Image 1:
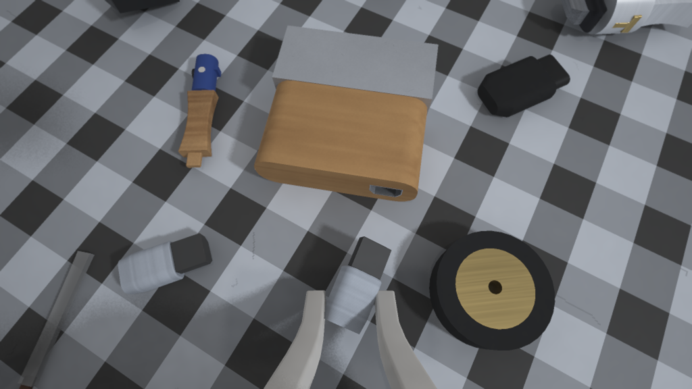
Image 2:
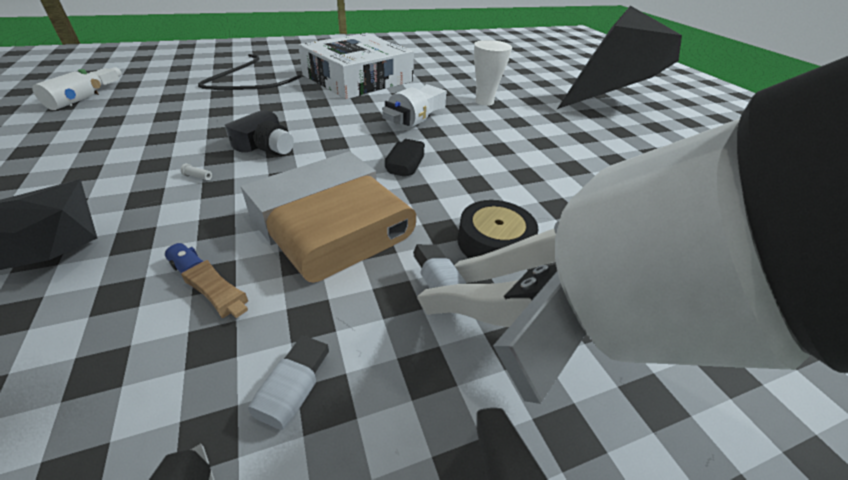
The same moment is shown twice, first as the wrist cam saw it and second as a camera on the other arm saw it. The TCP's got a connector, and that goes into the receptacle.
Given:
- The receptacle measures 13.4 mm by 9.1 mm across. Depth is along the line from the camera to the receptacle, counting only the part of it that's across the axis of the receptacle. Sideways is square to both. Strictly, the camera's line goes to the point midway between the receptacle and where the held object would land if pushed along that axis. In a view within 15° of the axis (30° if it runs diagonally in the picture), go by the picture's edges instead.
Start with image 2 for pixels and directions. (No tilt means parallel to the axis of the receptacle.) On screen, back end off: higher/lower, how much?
Lower, 11°
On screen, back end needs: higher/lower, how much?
Higher, 11°
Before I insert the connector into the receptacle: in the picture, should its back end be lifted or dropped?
Lifted
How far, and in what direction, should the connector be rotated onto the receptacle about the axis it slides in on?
21 degrees counterclockwise
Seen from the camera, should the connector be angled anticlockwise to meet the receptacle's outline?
Yes
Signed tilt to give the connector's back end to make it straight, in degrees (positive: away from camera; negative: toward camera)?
+7°
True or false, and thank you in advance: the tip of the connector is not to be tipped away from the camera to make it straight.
True
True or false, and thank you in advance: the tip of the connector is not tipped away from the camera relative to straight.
False
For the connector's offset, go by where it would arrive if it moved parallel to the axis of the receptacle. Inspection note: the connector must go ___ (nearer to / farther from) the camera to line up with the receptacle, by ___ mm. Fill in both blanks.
Farther from, 3.4 mm
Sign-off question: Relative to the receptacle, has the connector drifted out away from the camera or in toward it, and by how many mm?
In toward the camera, 3.4 mm
